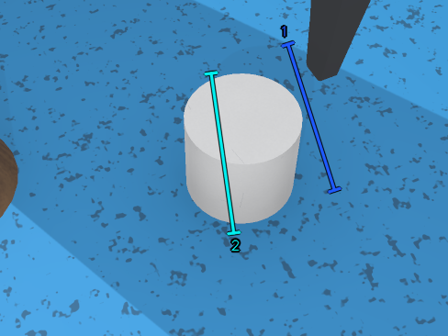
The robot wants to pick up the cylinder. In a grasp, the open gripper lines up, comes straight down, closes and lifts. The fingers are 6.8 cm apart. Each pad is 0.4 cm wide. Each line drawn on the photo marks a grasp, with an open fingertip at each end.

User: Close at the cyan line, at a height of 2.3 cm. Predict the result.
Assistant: It's held firmly, and lifts cleanly.
